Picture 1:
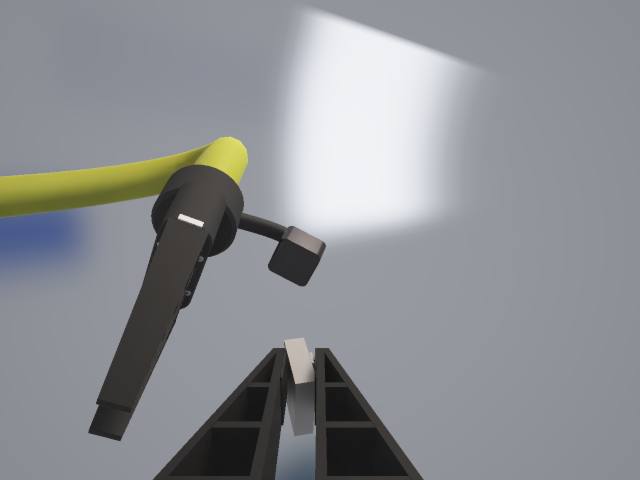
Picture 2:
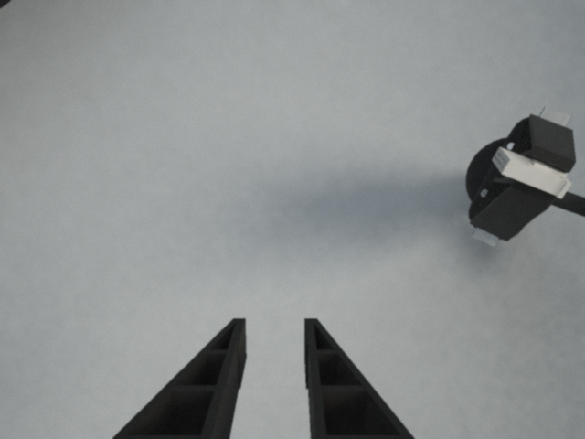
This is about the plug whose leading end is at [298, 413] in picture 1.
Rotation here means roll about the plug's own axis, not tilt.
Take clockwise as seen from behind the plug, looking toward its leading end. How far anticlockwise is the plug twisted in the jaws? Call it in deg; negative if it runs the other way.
+13.6

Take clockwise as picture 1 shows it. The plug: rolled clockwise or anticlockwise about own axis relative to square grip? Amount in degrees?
13.6° anticlockwise

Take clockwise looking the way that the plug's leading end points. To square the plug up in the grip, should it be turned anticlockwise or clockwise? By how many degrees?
13.6° clockwise

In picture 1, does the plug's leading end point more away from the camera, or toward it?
Away
